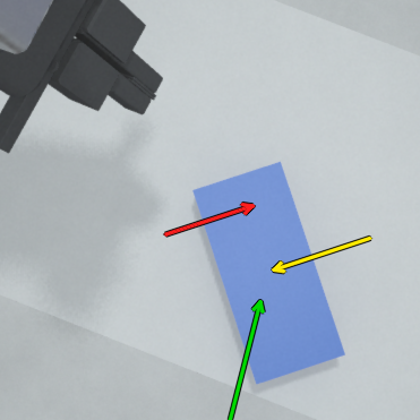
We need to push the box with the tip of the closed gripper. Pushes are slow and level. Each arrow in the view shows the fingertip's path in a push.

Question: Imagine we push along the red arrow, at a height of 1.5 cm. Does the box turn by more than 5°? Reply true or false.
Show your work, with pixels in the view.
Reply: The push goes from (166, 234) to (252, 206).
In the view, it goes mostly right.
The center of mass is at (267, 272).
The push's line passes above the center of mass.
Pushing right, above the center of mass, turns it clockwise.
Answer: true
